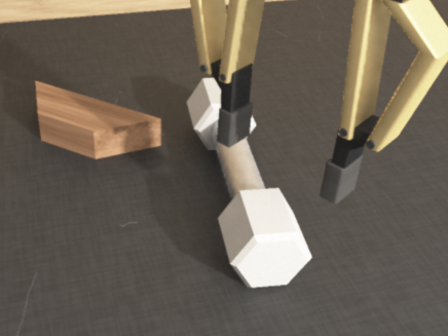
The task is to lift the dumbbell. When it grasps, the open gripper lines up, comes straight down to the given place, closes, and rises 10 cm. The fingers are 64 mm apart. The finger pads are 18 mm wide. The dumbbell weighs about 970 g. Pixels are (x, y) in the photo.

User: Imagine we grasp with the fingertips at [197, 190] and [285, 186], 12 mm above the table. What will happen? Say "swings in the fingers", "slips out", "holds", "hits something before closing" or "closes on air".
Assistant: holds
